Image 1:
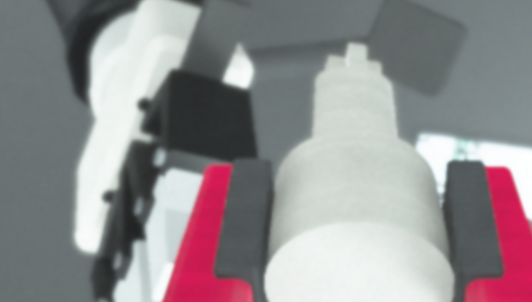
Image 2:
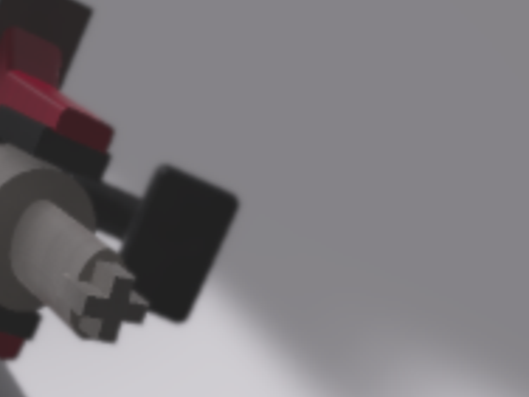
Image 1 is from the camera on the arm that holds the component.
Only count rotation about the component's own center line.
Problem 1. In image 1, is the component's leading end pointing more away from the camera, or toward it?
Away
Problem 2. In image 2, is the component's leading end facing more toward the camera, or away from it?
Toward
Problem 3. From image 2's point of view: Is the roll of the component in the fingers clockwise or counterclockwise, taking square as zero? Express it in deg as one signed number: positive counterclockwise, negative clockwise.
10
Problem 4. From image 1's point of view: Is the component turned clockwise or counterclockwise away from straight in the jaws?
Clockwise
